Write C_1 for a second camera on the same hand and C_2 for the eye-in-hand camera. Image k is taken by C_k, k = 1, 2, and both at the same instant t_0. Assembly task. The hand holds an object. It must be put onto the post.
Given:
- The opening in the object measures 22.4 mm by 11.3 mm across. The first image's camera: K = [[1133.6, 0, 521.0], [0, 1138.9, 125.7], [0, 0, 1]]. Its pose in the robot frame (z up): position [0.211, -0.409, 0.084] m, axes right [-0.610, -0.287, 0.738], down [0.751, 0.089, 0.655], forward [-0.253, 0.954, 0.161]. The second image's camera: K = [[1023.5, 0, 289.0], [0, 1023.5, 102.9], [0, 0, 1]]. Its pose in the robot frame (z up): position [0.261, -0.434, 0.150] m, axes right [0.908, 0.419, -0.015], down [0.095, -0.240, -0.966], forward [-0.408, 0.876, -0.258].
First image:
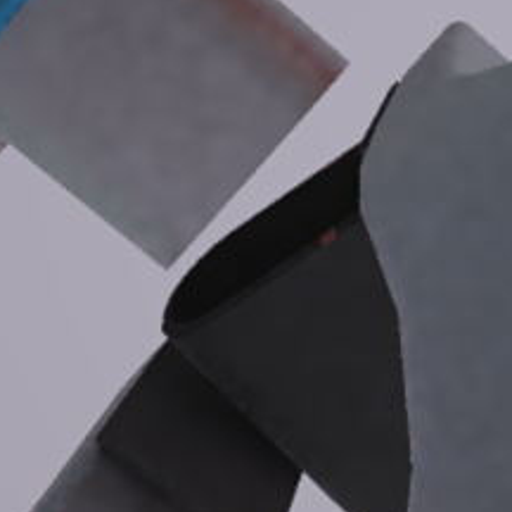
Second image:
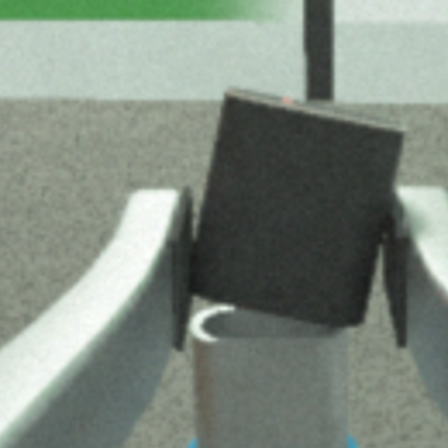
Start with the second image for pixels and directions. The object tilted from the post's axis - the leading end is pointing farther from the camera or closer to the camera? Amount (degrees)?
Closer, 12°

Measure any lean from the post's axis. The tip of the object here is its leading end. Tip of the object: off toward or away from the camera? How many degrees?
Toward, 12°

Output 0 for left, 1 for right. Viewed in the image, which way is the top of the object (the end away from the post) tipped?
1

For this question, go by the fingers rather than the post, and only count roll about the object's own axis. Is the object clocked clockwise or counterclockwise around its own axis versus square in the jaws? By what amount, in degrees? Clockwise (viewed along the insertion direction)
Counterclockwise, 1°

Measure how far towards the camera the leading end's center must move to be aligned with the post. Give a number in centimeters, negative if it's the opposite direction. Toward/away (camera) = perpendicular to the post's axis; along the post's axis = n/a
-0.30

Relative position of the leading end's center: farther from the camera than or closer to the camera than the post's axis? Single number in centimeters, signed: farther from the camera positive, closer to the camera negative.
-0.30
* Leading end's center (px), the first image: (288,224)
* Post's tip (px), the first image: (258,166)
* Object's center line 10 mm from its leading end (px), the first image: (369,314)
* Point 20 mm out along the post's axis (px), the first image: (453,330)
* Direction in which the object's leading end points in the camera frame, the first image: [-0.56, -0.74, -0.39]
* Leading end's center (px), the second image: (274,303)
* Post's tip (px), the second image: (269,323)
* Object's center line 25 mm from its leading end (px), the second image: (313,119)
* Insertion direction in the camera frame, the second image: [0.02, 0.97, 0.26]
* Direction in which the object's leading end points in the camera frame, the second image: [-0.21, 0.98, 0.05]
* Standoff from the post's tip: 0.44 cm
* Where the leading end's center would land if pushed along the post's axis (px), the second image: (275,333)
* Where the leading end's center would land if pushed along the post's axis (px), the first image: (242,186)

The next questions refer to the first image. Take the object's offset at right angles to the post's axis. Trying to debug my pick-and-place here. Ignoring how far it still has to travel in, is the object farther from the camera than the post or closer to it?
Closer

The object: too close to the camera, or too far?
Too close
